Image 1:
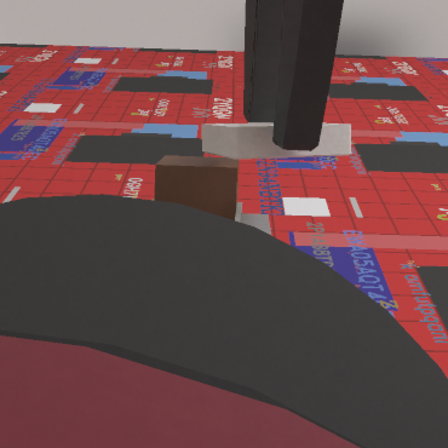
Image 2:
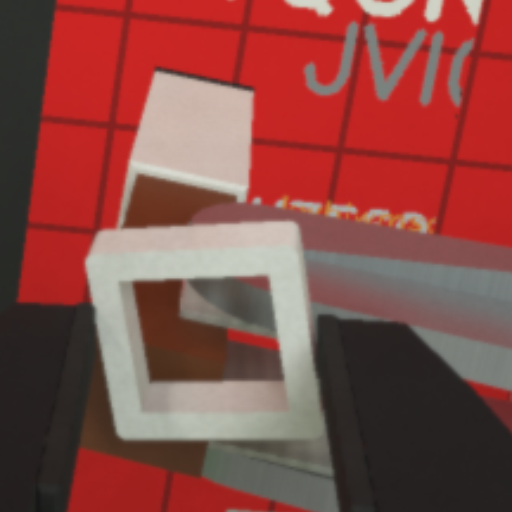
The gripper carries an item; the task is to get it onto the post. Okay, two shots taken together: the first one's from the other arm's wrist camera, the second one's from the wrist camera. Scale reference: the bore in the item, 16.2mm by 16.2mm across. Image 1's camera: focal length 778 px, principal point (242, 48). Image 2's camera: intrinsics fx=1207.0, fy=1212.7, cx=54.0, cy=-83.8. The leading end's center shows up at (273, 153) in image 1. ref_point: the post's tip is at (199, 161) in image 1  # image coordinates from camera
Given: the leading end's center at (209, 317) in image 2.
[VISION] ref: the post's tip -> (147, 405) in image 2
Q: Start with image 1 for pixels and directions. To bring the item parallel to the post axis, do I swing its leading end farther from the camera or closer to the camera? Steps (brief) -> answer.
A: If it were straight, the item would be seen about 84° from end-on
It's seen about 86° from end-on
Its rear end leans 86 - 84 = 2° farther from the camera, so its leading end points closer to the camera
Answer: Farther

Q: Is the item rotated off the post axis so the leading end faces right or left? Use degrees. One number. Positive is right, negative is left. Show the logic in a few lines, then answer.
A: Leading end at (273, 153)
10 mm back along its center line: (272, 101)
If it were straight, that would be at (275, 101)
The difference has a component of 2.4 px left
At about 5.21 px/mm, that's 2.4 / 5.21 = 0.5 mm
Its rear end leans asin(0.5 / 10) = 3° that way, so its leading end points right
Answer: +3

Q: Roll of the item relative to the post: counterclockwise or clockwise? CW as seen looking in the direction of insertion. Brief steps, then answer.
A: Across its leading end, its midline runs from (216, 155) to (327, 152)
Matched to the post, that would run from (214, 154) to (332, 153)
So it's rolled about 19° counterclockwise
Answer: Counterclockwise

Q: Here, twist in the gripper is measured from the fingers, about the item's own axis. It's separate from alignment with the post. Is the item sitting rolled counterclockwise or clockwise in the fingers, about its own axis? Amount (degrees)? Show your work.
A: Across its leading end, its midline runs from (216, 155) to (327, 152)
Square in the fingers, that would run from (214, 155) to (331, 152)
So it's rolled about 9° counterclockwise
Answer: Counterclockwise, 9°

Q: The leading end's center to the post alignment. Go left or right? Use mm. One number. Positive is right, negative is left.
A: -14.3

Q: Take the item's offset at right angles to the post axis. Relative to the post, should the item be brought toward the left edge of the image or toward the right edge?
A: It should be brought toward the left edge.

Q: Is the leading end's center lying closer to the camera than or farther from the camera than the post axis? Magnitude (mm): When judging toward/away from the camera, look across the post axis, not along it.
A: Closer, 5.0 mm

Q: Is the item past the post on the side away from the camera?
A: No
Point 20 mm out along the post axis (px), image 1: (203, 60)
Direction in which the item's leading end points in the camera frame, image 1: [0.01, 1.00, -0.07]
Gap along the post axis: 2.5 mm
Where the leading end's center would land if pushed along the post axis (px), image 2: (210, 305)
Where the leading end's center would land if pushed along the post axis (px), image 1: (272, 167)

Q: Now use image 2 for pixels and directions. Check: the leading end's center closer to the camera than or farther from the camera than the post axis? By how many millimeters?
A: Closer, 14.1 mm

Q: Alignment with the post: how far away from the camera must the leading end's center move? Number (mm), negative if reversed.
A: +14.1
